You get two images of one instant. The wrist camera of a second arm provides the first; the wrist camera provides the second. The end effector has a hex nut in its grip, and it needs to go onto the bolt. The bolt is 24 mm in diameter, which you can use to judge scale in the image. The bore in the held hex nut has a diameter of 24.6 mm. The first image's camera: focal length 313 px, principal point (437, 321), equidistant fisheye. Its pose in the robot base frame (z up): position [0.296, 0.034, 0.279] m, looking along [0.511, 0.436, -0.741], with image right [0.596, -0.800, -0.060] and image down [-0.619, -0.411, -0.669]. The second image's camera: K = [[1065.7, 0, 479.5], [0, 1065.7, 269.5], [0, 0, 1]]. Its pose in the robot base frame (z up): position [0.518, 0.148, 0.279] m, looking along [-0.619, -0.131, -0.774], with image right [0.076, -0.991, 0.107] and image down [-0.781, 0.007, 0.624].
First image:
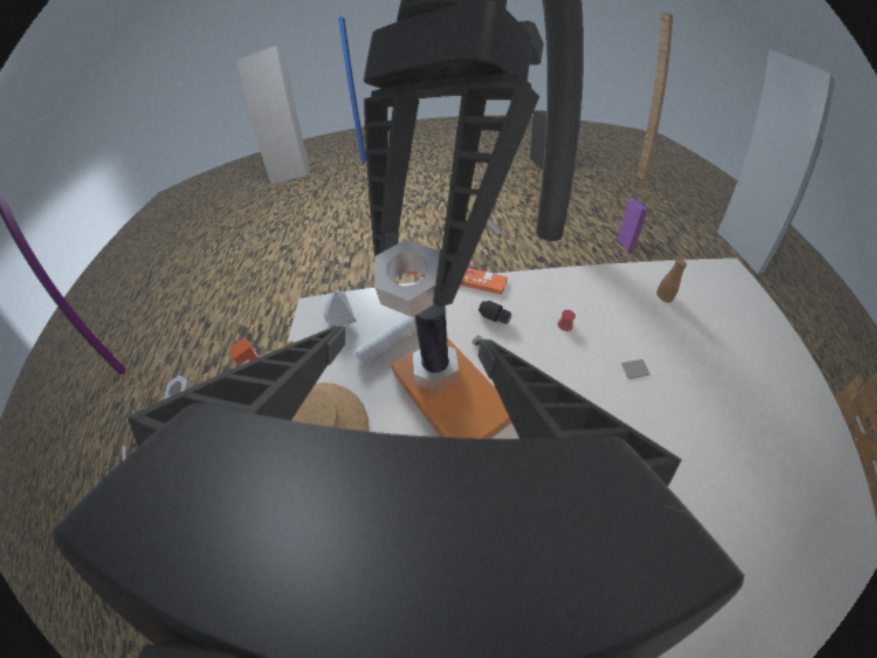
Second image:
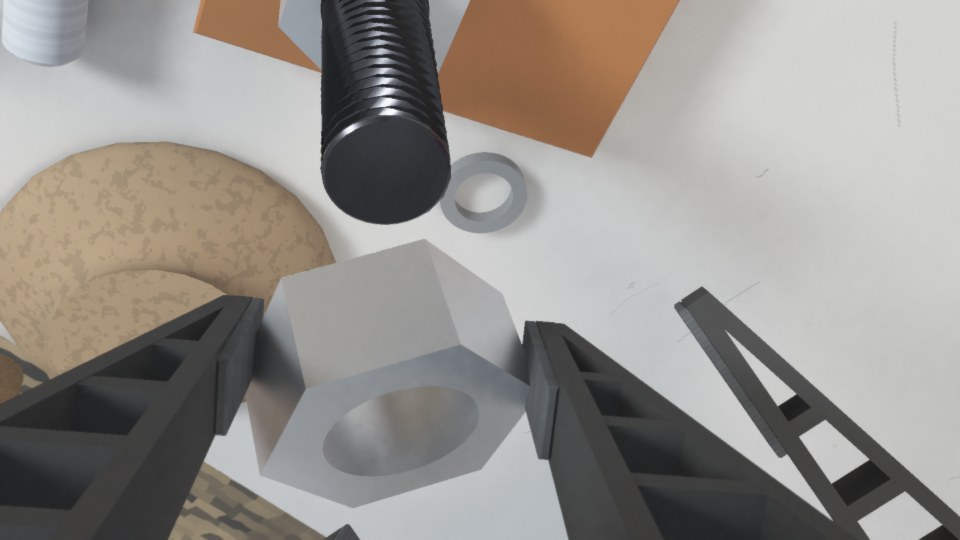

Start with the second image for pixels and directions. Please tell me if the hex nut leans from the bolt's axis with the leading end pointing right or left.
Left
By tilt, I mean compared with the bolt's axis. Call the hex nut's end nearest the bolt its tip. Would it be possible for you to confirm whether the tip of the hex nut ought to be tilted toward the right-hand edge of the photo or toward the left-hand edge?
It ought to be tilted toward the right-hand edge.
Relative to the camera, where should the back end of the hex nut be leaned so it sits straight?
Toward the camera
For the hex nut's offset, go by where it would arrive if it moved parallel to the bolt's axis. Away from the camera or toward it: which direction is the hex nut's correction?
Toward the camera.
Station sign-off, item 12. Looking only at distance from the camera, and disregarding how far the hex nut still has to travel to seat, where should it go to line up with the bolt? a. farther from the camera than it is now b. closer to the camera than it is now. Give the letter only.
b
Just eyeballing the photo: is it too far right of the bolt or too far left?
It's too far left.
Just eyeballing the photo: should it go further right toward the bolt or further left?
It should go further right.
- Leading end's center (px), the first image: (410, 286)
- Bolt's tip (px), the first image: (429, 307)
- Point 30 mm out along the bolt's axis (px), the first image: (425, 275)
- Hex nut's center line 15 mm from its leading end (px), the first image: (408, 273)
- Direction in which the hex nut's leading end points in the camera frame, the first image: [0.02, 0.44, 0.90]
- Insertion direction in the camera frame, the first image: [0.06, 0.67, 0.74]
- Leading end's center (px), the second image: (372, 328)
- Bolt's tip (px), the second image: (386, 174)
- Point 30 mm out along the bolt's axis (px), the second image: (394, 281)
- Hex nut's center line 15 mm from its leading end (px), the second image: (394, 404)
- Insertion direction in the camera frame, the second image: [-0.11, -0.62, 0.77]
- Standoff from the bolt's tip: 2.74 cm
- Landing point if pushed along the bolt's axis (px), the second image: (368, 229)
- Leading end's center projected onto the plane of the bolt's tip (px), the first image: (415, 316)
